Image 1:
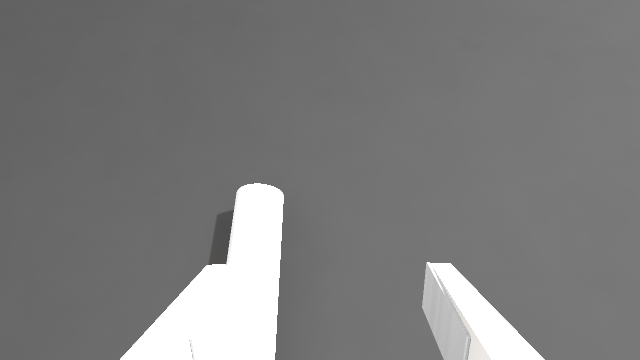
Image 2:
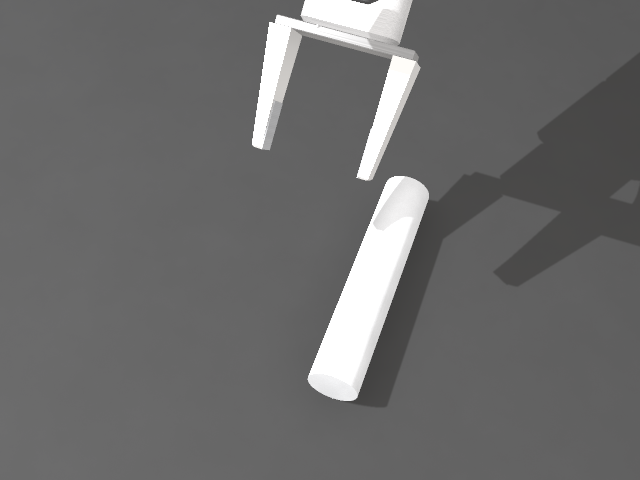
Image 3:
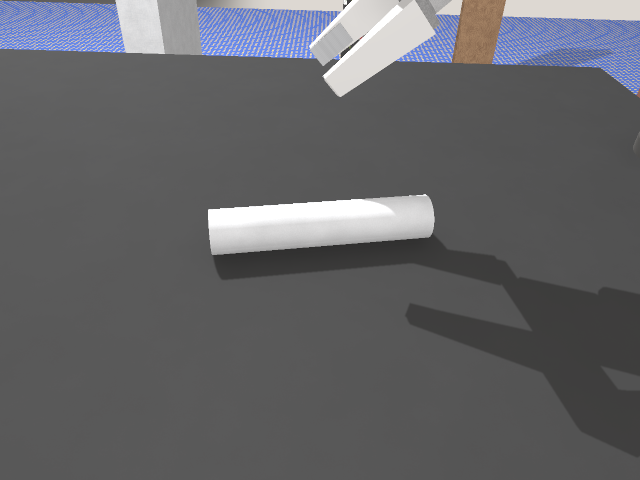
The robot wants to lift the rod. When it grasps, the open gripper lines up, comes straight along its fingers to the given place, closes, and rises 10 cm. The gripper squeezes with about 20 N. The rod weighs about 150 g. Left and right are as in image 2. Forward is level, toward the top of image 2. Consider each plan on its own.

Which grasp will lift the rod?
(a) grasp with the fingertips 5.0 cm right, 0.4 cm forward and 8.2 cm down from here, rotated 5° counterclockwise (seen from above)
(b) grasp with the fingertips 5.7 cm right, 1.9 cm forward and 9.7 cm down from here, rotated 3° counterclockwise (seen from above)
(b)

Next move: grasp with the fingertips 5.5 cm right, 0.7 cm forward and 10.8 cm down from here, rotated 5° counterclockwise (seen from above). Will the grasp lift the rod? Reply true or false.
true

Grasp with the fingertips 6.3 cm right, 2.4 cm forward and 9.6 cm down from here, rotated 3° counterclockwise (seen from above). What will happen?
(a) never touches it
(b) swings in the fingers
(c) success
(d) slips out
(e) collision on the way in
c
